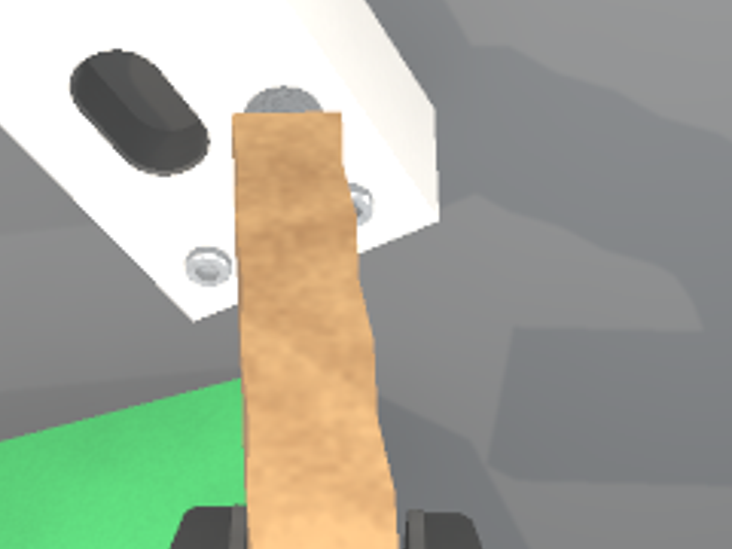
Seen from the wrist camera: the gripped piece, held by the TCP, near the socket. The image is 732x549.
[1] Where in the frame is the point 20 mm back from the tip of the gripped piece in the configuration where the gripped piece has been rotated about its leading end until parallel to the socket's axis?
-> (269, 336)
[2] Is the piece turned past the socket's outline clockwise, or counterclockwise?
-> clockwise
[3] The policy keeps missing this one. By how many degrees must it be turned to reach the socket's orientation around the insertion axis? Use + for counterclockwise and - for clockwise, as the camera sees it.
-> 33°
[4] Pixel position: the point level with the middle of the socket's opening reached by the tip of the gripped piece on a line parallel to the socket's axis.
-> (282, 139)
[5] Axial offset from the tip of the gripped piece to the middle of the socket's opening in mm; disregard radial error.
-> 1 mm
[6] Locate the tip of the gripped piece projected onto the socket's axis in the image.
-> (139, 121)
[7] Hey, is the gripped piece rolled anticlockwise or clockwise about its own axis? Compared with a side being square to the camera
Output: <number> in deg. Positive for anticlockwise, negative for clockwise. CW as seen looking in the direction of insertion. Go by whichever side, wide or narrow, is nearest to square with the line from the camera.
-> -4
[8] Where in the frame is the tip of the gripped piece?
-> (282, 145)
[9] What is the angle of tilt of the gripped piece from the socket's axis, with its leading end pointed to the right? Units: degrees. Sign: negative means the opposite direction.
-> -5
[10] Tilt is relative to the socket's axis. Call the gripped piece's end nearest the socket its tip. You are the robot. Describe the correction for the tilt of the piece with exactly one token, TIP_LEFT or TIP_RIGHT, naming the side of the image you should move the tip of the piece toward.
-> TIP_RIGHT
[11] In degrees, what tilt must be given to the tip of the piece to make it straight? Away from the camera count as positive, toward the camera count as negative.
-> -4°
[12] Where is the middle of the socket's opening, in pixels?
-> (140, 116)
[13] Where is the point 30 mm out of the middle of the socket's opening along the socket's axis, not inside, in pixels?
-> (87, 422)
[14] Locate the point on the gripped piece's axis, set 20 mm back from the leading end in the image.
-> (297, 324)
